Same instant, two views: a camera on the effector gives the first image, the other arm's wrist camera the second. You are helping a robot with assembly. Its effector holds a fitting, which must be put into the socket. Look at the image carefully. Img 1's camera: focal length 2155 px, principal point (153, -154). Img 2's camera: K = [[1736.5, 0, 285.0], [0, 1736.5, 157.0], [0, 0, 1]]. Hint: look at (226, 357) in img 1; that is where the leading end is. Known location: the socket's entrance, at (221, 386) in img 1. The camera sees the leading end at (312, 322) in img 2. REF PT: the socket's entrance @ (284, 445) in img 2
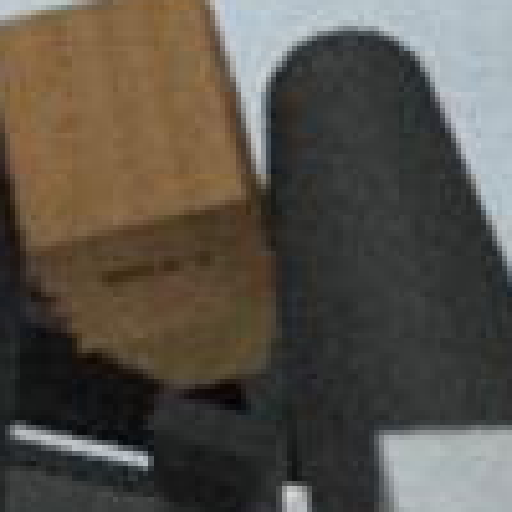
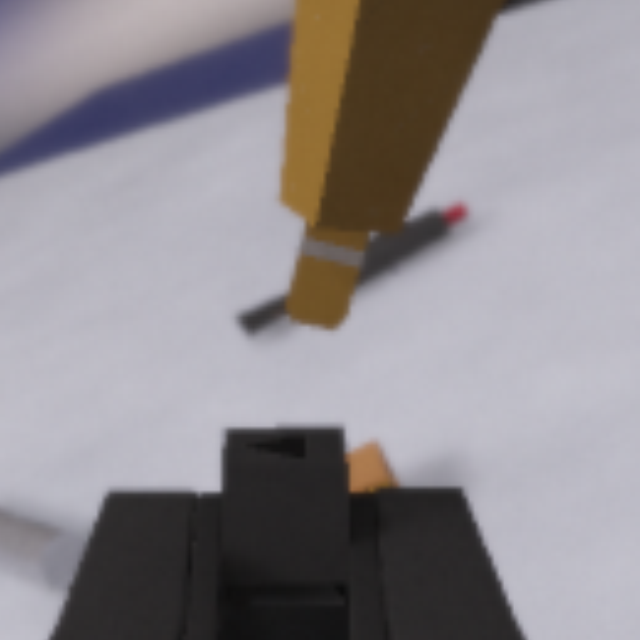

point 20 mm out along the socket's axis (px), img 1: (221, 260)
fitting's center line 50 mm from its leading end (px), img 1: (119, 124)
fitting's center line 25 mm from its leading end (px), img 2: (388, 23)
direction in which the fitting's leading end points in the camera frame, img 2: [-0.23, 0.95, 0.23]
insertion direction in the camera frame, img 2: [0.01, 0.98, 0.18]
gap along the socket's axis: 10.0 mm
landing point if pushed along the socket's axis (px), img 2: (312, 440)
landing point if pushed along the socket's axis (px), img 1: (226, 416)
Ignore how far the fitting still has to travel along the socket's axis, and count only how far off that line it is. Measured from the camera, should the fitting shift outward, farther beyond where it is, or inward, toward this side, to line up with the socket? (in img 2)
Inward
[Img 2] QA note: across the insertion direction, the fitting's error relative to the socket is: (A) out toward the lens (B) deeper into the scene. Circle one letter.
B
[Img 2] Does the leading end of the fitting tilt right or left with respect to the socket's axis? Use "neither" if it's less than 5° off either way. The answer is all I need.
left
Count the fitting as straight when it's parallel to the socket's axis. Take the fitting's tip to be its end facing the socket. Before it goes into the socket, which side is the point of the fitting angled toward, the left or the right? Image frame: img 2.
It's angled toward the left.
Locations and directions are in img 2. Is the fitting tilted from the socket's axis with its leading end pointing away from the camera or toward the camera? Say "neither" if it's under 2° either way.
away
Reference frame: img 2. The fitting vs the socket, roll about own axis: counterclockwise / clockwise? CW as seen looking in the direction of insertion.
counterclockwise
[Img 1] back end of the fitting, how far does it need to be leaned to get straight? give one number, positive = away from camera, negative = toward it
+13°
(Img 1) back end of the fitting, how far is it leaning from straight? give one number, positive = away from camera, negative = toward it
-13°
